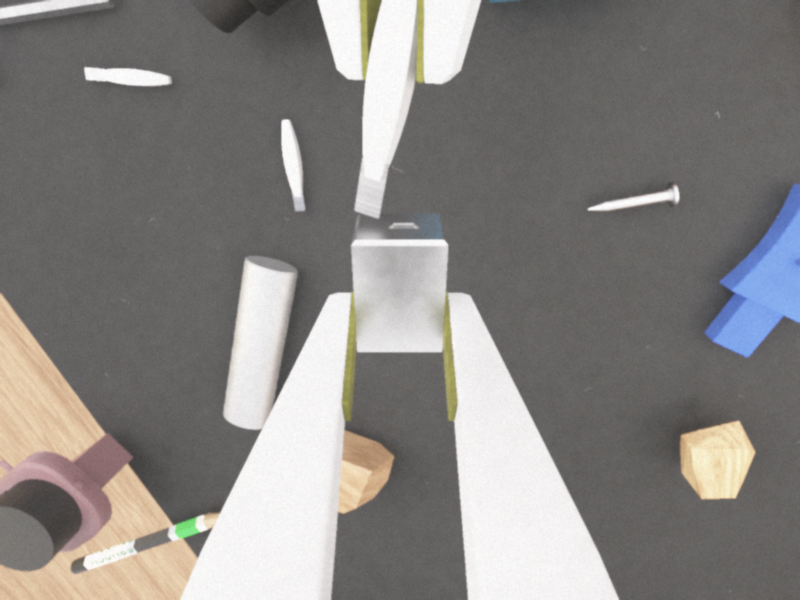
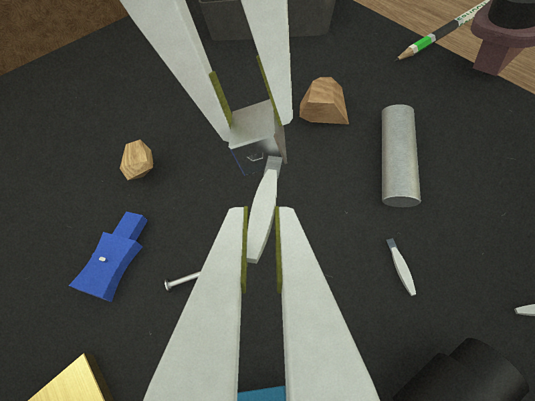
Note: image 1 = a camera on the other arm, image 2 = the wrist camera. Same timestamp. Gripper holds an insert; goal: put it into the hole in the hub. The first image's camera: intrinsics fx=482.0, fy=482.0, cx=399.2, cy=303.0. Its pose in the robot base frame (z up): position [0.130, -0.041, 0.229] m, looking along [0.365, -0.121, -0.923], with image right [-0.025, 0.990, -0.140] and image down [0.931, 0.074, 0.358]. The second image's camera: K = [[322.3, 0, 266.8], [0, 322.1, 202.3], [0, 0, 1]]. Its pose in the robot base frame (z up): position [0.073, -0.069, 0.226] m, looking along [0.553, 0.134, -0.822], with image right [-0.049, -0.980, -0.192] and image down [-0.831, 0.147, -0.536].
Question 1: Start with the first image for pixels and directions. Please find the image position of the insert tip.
x=368, y=213

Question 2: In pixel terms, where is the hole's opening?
x=403, y=226

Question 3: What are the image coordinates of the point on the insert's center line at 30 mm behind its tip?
x=398, y=33

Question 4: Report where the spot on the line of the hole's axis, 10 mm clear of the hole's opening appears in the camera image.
x=404, y=172

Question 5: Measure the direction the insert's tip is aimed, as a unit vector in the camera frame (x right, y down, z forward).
[-0.19, 0.83, 0.52]

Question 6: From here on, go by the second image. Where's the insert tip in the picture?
x=275, y=158

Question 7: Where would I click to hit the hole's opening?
x=256, y=157

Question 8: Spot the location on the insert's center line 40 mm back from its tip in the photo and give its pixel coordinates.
x=252, y=256

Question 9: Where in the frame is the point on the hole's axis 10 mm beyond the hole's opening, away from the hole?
x=256, y=175

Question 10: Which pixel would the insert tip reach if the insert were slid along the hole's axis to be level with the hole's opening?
x=275, y=154

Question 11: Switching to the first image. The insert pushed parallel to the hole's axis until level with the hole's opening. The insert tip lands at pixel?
x=368, y=223

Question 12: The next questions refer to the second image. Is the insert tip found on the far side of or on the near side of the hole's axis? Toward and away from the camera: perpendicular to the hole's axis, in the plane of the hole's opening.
Near side

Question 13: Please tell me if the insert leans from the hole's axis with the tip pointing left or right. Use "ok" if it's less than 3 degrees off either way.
Right

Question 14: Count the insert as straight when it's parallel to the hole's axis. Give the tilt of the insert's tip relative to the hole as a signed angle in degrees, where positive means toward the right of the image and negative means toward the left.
+11°

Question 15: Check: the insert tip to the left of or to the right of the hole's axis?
Right

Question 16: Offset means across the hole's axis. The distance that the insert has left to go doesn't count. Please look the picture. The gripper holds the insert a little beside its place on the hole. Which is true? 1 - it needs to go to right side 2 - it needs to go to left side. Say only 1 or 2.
2

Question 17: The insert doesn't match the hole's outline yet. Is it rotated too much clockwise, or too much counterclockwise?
It's rotated too much clockwise.

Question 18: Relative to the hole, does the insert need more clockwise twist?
No.

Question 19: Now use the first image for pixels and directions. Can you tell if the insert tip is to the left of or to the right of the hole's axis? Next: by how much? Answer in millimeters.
Left, 6.6 mm

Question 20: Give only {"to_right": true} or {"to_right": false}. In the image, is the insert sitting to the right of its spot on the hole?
{"to_right": false}
